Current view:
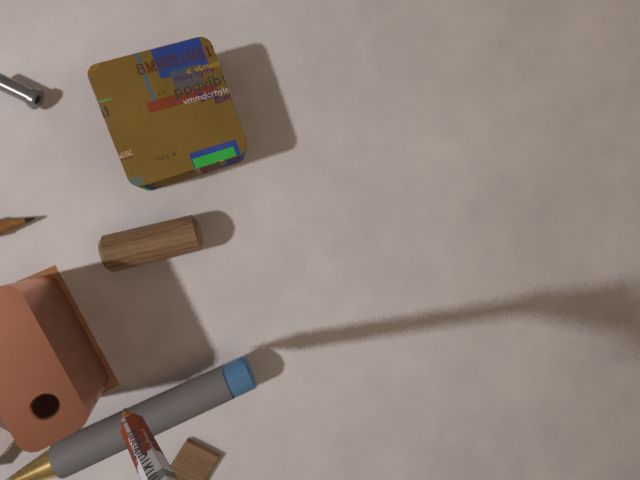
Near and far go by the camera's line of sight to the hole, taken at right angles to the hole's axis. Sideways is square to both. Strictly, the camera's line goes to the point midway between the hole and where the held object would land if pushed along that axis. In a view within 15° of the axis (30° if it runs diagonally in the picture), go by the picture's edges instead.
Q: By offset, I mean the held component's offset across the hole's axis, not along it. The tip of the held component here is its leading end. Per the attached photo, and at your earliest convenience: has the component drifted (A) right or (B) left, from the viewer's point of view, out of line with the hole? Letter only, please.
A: A
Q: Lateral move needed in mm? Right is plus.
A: -26.7 mm
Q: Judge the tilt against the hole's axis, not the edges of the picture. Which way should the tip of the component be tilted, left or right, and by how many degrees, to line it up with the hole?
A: Right, 14 degrees
